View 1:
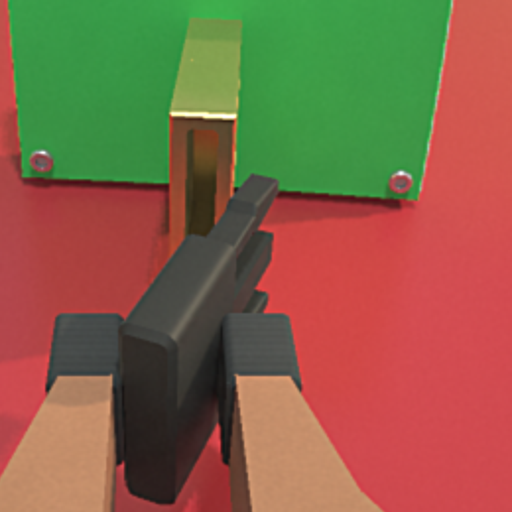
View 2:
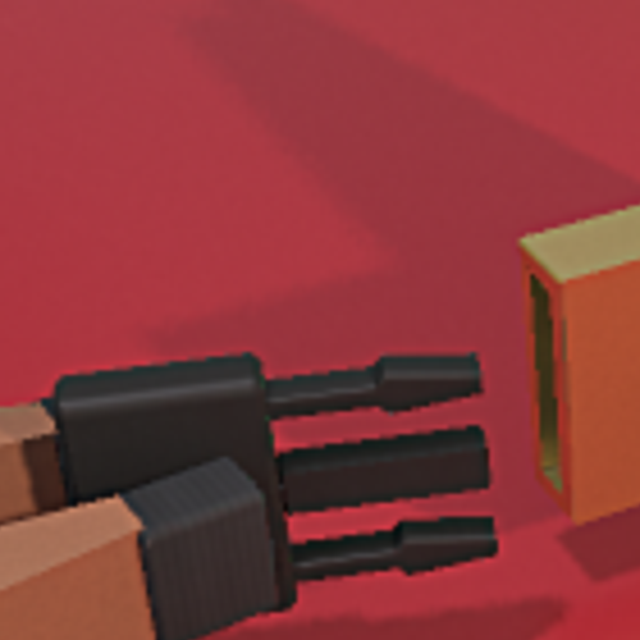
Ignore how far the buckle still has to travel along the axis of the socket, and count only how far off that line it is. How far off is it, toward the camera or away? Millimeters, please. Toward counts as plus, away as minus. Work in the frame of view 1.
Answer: +0.7 mm
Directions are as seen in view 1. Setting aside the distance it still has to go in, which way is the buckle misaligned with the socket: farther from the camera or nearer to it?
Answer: Nearer
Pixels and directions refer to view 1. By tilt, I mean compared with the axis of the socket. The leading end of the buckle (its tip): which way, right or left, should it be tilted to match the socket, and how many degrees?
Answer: Left, 17.9°
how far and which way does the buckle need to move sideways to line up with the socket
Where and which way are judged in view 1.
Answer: 10.7 mm left
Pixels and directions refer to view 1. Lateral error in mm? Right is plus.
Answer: 10.7 mm
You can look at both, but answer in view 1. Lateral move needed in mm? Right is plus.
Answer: -10.7 mm
